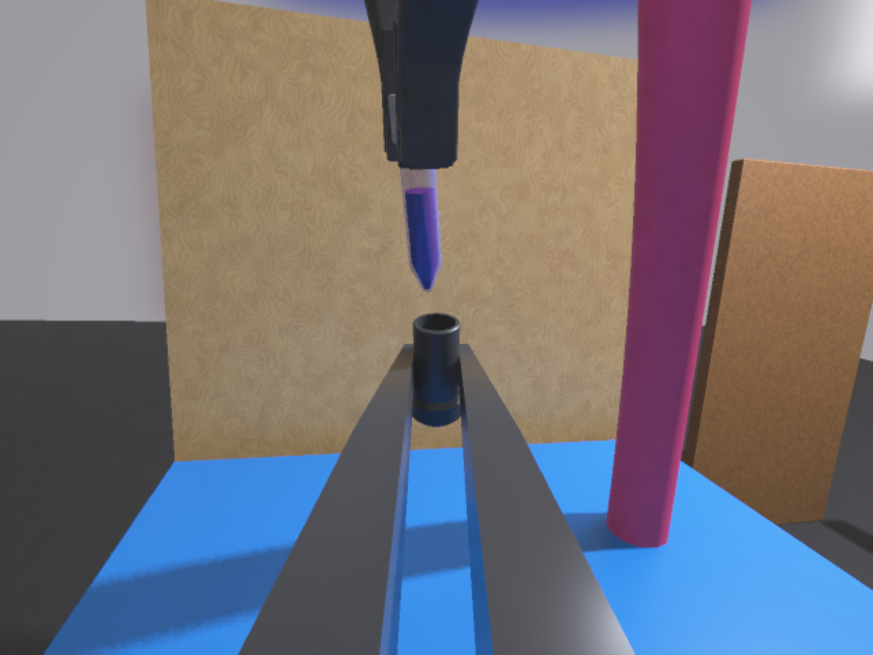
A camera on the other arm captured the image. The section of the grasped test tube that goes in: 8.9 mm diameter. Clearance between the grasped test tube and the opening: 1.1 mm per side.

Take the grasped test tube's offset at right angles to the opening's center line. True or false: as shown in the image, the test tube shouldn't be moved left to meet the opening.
True
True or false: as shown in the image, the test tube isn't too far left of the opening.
False
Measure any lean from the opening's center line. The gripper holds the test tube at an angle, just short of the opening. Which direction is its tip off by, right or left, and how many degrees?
Right, 4 degrees
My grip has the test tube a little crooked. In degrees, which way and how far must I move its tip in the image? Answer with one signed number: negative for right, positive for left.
4°
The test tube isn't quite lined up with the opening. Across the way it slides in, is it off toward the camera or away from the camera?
away
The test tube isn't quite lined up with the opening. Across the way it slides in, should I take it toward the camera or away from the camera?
toward
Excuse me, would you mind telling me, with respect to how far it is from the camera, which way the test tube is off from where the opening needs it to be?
Too far from the camera
